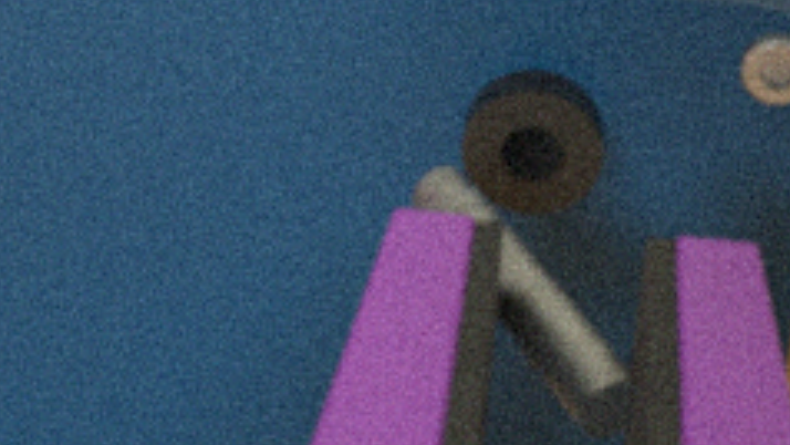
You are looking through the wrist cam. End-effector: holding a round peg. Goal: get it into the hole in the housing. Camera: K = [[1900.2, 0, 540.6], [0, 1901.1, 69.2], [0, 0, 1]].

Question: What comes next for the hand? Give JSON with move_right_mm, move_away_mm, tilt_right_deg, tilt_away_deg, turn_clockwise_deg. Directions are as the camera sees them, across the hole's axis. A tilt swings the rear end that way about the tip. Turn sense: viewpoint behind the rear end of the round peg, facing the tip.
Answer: {"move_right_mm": 7.1, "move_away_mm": 1.5, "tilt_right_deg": -31, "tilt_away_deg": -1, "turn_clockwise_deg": 0}
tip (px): (440, 194)
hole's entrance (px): (531, 154)
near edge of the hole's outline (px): (535, 126)
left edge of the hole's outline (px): (499, 149)
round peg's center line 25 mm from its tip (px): (589, 378)
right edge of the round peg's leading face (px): (469, 189)
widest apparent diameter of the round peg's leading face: 64 px
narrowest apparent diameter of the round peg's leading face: 47 px
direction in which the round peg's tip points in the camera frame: [-0.46, -0.48, 0.75]
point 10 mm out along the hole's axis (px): (525, 215)
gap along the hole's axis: 1.10 cm
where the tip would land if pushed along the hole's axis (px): (452, 128)
